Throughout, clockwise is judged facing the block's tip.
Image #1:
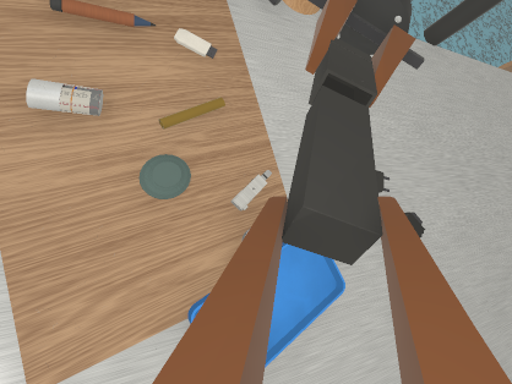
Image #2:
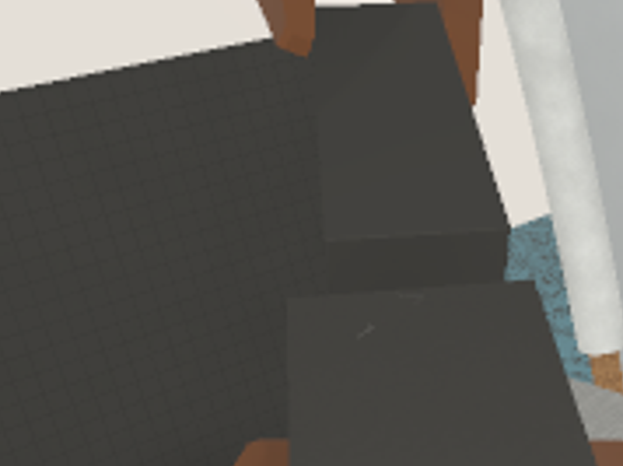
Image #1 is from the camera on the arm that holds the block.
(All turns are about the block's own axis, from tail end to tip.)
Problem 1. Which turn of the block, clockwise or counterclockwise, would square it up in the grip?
clockwise

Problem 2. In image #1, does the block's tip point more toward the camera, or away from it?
away
